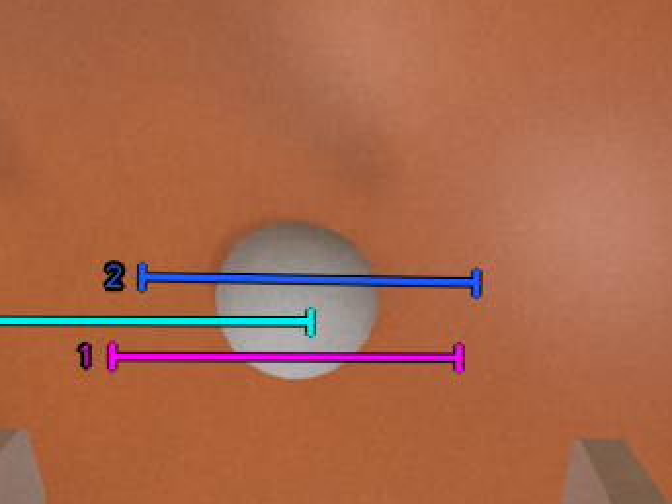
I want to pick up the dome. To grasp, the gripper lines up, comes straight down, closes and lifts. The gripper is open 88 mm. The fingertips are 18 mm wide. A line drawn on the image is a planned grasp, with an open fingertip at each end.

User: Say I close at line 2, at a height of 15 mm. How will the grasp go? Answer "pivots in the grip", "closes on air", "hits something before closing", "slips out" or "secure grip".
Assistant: slips out
